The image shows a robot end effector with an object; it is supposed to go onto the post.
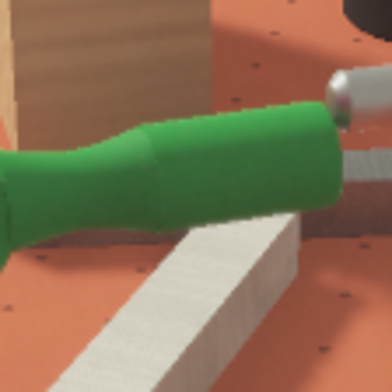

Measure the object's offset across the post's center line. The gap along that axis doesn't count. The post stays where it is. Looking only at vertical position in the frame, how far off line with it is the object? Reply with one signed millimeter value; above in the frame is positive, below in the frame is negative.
-5 mm
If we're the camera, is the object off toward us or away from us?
away from us
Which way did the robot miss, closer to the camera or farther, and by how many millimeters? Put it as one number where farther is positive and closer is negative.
+2 mm
